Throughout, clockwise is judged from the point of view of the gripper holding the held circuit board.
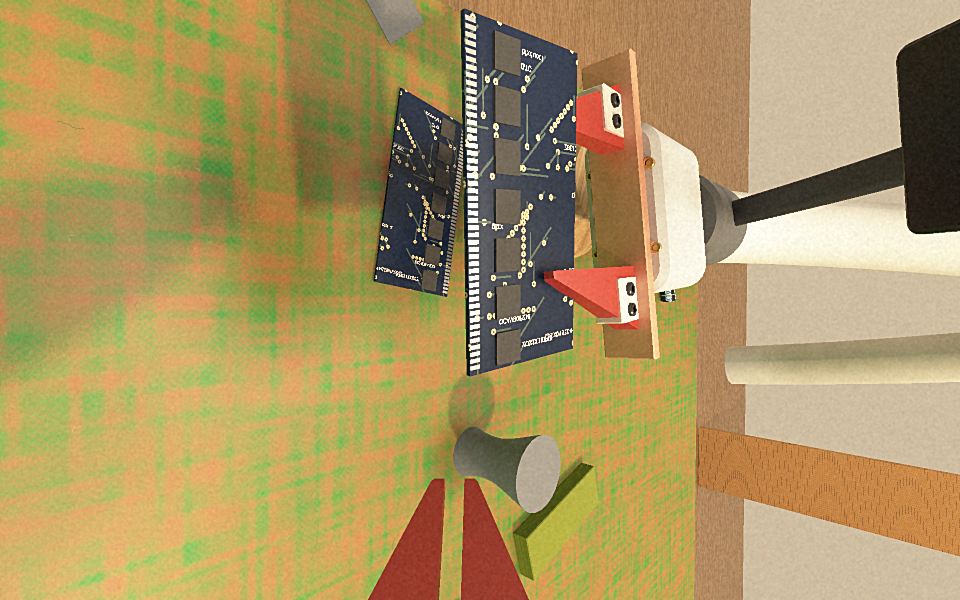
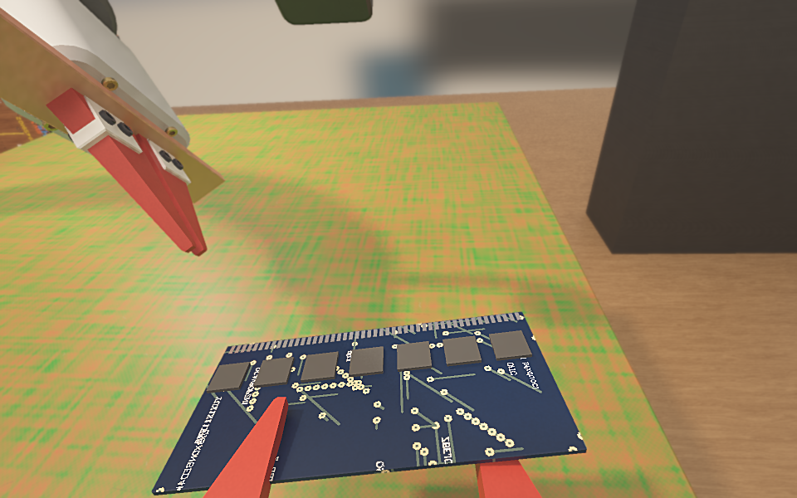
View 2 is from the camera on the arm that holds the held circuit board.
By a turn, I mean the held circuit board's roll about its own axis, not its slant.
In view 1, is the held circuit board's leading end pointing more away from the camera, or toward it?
toward

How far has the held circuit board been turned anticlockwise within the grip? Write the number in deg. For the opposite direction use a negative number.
8
